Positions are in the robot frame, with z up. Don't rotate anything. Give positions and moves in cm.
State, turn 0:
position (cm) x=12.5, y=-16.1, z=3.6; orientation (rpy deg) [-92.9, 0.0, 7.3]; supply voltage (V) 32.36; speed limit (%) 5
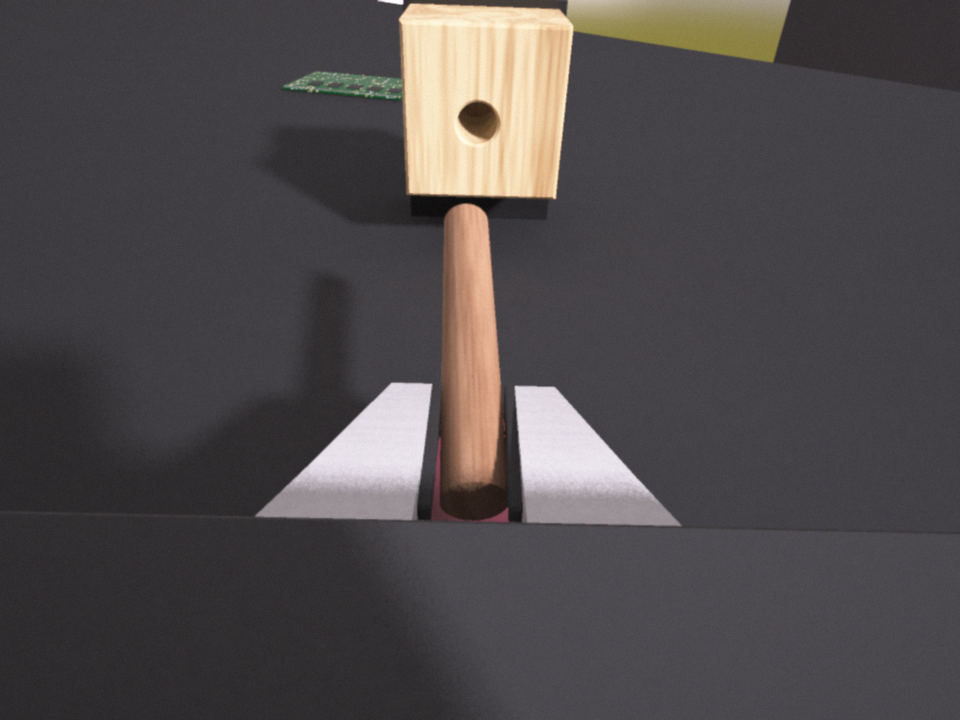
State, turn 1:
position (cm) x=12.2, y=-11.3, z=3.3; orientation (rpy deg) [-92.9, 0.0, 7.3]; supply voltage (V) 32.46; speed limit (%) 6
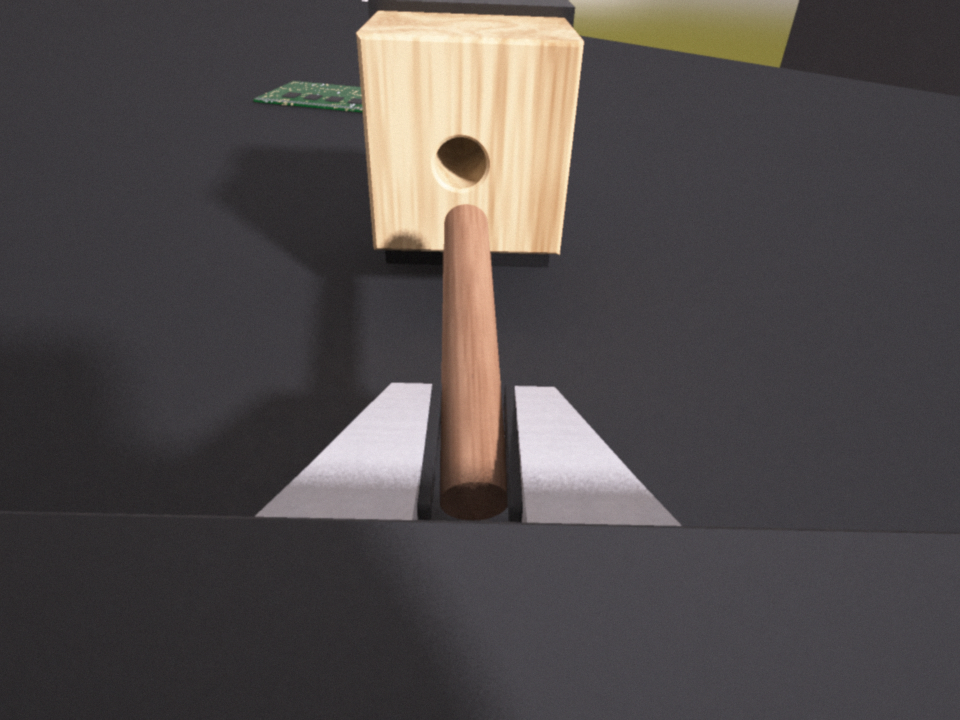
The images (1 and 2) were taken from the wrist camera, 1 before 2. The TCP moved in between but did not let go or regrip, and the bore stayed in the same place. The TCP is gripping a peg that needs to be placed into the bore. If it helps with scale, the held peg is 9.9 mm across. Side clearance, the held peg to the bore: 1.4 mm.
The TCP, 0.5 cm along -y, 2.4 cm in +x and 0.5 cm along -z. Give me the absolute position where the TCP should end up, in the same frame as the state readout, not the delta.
x=14.6, y=-11.8, z=2.8
